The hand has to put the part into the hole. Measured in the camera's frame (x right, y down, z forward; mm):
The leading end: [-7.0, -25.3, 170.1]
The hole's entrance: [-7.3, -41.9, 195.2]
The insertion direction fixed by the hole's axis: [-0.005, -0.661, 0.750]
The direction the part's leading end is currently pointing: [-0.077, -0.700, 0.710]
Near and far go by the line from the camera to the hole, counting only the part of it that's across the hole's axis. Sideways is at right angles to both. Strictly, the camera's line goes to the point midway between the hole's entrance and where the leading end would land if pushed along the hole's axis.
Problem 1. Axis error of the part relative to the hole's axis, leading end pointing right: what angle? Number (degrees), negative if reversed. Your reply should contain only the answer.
-4
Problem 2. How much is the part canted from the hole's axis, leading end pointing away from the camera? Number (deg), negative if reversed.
-3
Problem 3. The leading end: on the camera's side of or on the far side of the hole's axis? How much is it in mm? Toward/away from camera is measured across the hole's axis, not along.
Camera's side, 4.2 mm
